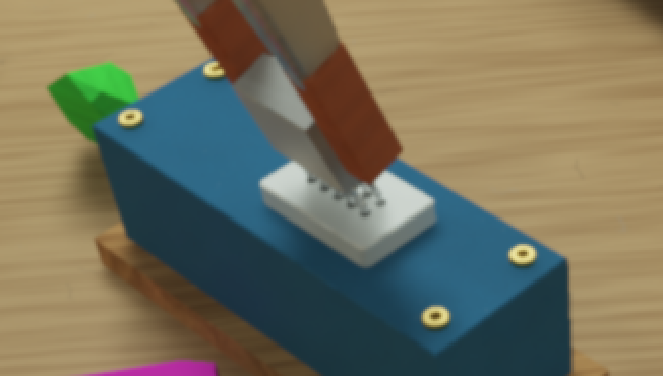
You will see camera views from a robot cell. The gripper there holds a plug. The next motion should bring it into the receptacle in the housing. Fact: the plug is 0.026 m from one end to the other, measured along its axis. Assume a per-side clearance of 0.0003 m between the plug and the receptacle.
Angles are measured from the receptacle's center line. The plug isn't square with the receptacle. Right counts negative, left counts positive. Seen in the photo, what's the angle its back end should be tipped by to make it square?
-15°
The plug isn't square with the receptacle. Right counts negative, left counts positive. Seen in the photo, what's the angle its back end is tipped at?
15°
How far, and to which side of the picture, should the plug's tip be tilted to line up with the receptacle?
15° to the left
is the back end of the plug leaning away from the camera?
no
